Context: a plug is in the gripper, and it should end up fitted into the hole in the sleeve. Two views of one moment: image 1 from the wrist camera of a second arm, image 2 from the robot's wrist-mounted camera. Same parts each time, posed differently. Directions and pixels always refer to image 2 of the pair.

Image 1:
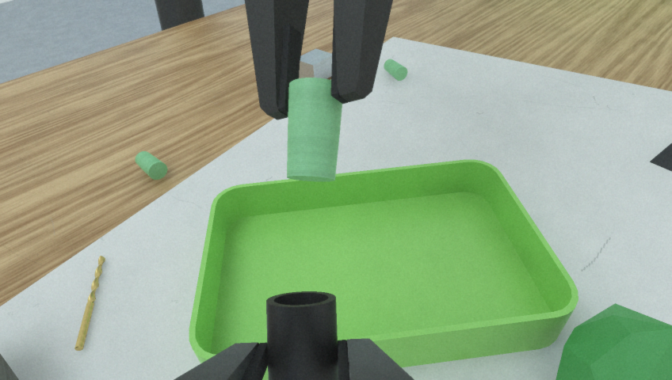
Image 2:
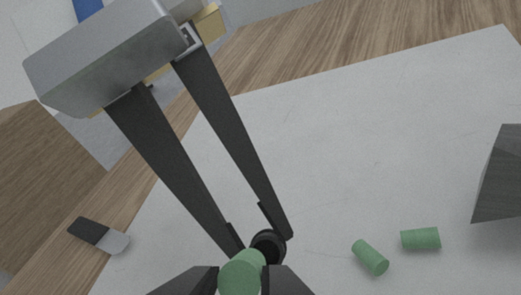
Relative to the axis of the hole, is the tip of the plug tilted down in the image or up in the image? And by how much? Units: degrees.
5° up
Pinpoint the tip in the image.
(250, 264)
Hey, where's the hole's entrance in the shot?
(265, 254)
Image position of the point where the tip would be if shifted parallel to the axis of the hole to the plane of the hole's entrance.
(256, 254)

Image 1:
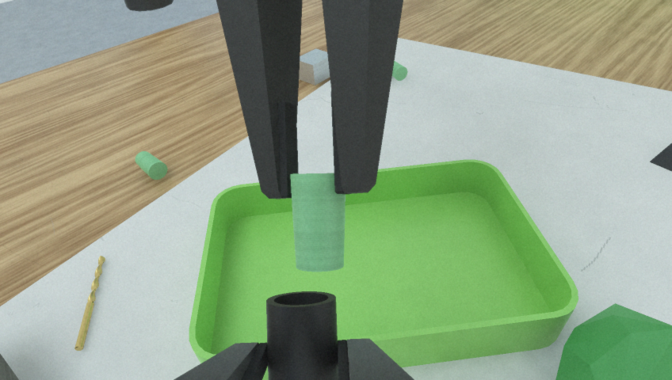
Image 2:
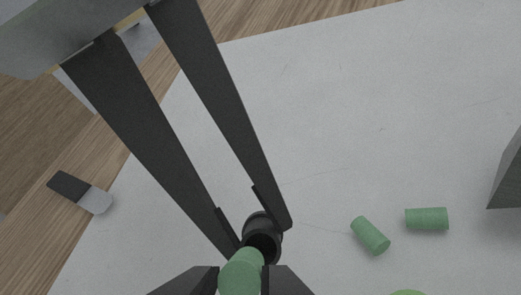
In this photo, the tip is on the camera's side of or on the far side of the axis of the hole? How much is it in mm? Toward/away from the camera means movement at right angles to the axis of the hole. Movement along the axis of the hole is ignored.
3 mm to the far side
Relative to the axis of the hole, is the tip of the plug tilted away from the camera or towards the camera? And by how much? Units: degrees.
3° away
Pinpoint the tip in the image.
(248, 262)
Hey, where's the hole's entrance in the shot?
(260, 249)
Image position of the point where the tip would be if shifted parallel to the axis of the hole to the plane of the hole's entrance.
(250, 256)

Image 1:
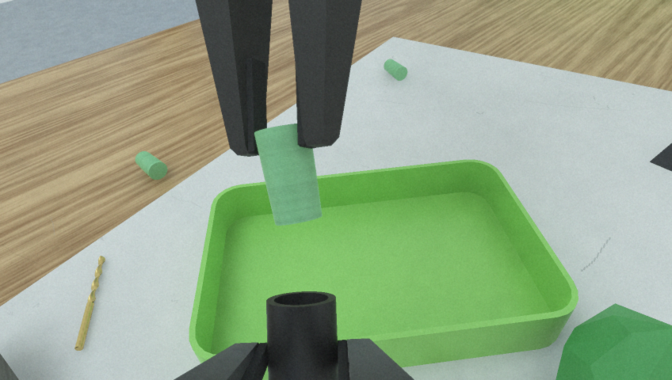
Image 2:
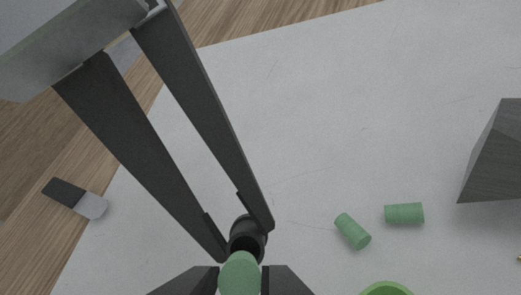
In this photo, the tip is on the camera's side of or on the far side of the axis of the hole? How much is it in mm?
0 mm
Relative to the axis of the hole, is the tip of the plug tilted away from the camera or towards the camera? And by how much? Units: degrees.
10° away
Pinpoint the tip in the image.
(241, 267)
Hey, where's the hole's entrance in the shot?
(245, 251)
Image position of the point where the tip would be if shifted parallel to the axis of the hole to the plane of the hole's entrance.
(245, 251)

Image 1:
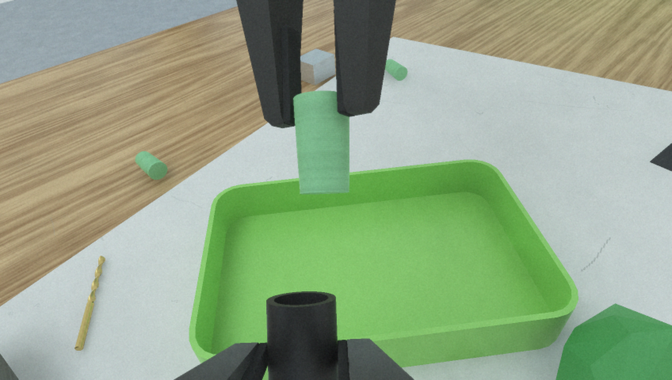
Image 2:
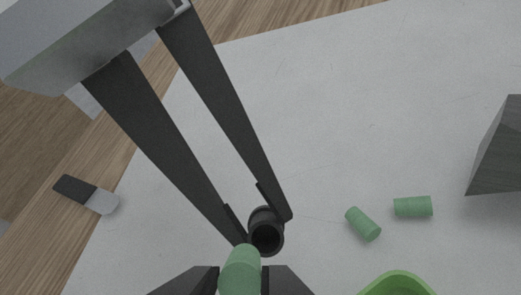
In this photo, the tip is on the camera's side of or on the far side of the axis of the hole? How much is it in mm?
1 mm to the far side
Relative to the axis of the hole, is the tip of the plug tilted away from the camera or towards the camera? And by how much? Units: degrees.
0°
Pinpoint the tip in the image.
(244, 259)
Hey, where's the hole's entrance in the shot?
(265, 239)
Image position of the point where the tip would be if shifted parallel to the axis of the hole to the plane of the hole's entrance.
(248, 240)
